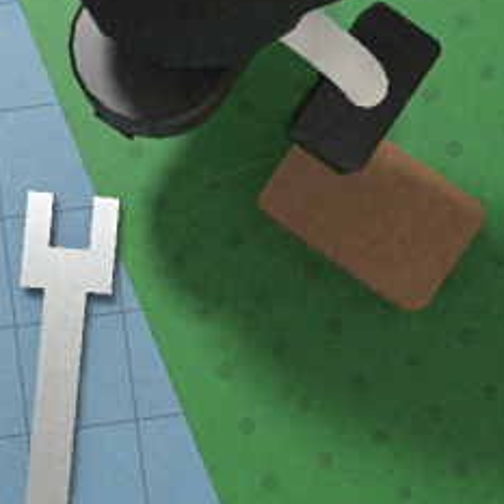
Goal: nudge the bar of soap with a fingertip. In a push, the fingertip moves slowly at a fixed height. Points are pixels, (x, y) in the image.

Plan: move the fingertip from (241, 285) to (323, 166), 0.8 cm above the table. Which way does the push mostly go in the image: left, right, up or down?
up

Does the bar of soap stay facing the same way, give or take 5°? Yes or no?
No
